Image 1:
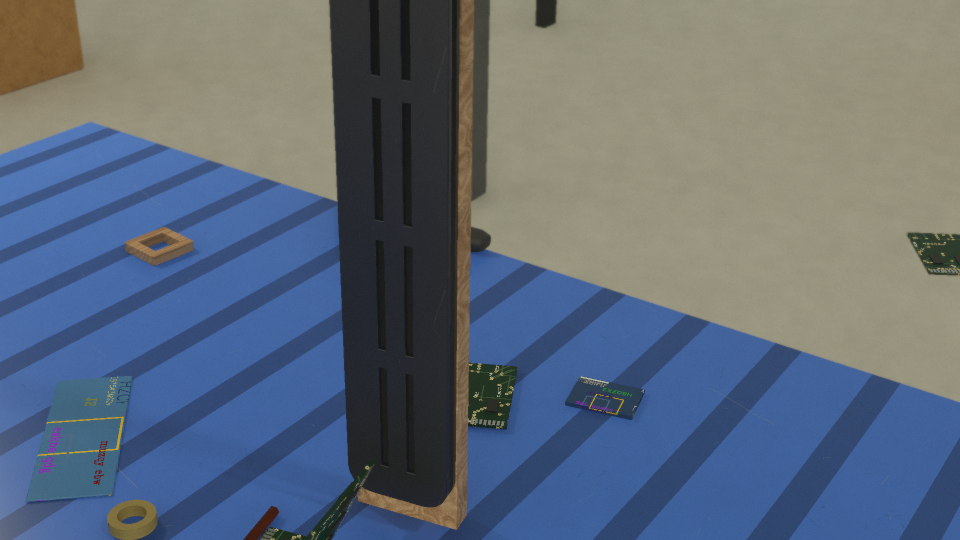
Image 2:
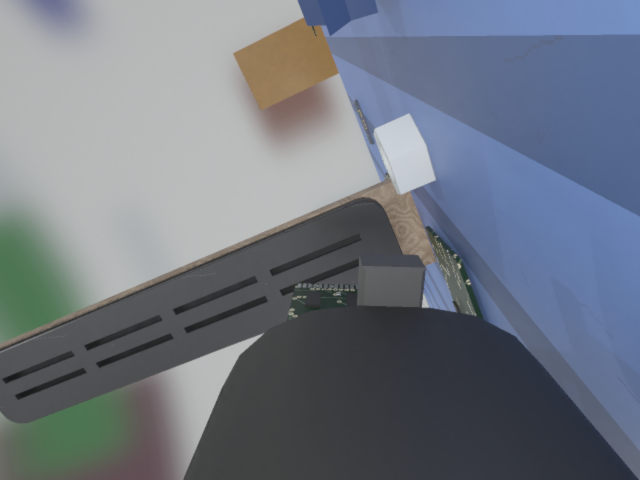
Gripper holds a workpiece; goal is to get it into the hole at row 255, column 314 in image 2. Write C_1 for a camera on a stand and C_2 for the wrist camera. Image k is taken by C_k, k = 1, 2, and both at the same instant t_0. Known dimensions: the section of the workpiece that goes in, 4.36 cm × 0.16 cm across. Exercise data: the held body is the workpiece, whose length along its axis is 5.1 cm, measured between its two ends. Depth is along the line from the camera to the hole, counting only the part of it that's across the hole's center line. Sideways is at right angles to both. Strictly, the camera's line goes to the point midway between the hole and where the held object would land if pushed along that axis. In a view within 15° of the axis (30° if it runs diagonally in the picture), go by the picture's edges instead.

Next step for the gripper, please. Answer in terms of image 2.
Twist the workpiece 25 degrees anticlockwise, as seen from its tail end. Move the workpiece 16 mm to the left and 1 mm toward the viewer. Then guide it straight in.
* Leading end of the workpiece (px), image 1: x=353, y=497
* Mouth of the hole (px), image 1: x=409, y=425
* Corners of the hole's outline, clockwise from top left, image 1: x=405, y=373, x=413, y=375, x=414, y=474, x=406, y=472
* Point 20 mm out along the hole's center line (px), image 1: x=385, y=453
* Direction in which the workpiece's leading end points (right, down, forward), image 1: [0.39, -0.43, 0.82]
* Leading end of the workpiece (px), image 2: x=352, y=286
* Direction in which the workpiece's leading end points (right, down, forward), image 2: [0.04, -0.29, 0.96]
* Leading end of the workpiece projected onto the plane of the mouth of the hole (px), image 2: x=349, y=258
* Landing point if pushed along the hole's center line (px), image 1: x=392, y=450
